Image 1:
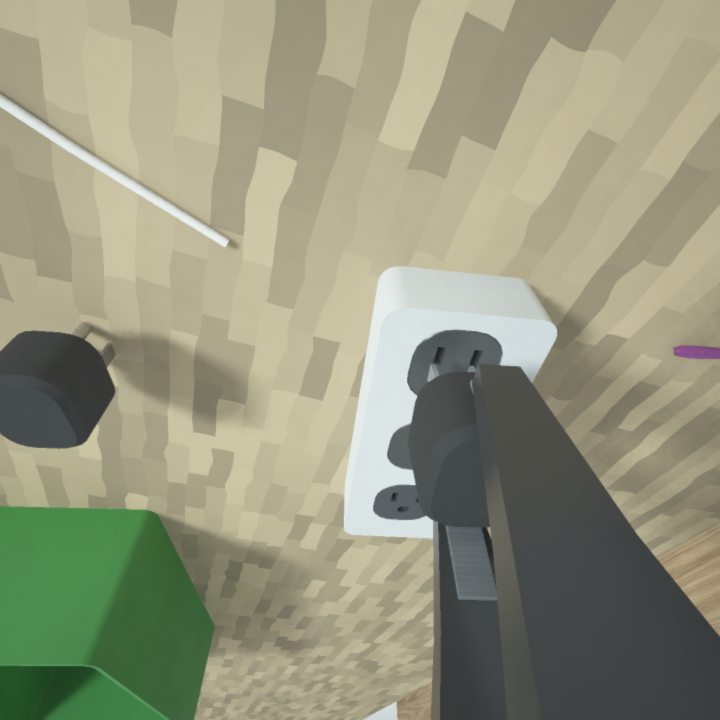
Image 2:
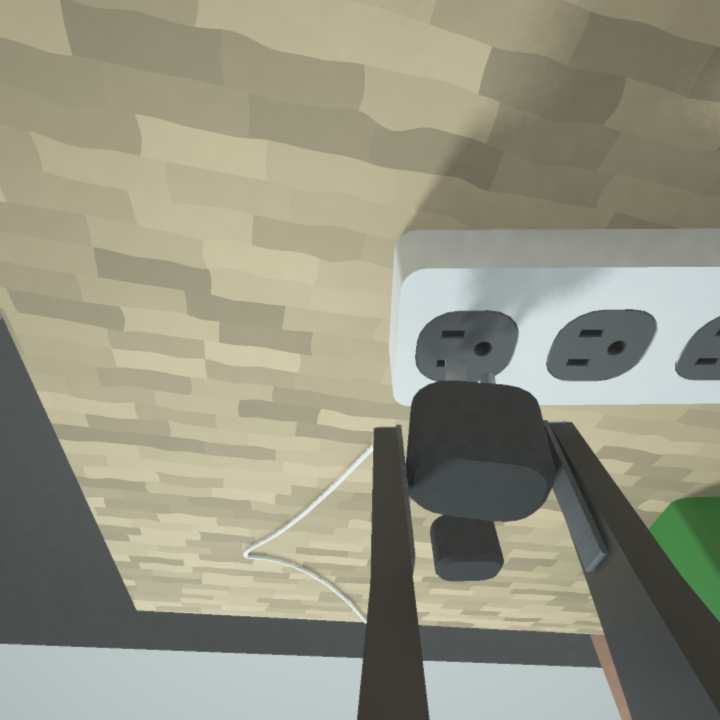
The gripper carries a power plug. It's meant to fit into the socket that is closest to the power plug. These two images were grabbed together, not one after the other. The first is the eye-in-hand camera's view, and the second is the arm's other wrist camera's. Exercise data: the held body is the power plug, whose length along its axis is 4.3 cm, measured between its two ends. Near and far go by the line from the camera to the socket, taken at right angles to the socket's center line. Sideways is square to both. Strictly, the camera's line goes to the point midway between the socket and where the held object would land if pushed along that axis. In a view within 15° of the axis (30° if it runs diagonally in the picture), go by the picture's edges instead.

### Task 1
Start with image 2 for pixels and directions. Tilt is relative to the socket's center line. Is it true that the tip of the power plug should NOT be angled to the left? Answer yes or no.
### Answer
no

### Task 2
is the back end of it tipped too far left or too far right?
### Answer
left

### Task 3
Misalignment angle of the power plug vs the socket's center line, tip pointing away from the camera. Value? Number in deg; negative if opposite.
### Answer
4

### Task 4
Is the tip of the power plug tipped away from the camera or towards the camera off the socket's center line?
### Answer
away

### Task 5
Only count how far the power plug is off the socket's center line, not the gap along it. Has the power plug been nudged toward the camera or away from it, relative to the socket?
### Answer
Away from it

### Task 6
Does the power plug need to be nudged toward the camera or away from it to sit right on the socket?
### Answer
Toward it

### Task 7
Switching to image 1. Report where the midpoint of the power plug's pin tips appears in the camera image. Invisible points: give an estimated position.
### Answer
[447, 385]

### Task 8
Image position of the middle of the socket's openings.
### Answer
[453, 368]

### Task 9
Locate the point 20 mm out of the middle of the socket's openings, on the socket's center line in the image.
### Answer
[465, 411]

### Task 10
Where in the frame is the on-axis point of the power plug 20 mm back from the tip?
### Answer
[462, 424]

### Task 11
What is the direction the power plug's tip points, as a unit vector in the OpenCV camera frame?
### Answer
[-0.04, -0.53, 0.85]

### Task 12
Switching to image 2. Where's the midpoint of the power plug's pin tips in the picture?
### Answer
[468, 375]

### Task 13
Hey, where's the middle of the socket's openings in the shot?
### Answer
[465, 349]

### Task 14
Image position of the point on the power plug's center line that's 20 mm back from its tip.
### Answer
[471, 421]

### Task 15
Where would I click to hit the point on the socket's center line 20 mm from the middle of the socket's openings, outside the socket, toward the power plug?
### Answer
[479, 391]

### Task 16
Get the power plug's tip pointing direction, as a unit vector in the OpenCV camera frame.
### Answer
[0.15, -0.64, 0.75]

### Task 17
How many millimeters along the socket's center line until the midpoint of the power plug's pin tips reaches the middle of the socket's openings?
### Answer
9 mm

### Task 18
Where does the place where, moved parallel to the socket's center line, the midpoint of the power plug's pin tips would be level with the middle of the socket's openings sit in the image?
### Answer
[463, 358]

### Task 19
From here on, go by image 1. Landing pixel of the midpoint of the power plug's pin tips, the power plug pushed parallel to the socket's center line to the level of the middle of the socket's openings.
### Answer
[442, 367]

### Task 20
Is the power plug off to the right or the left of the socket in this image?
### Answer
The left

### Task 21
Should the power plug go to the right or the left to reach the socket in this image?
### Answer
The right
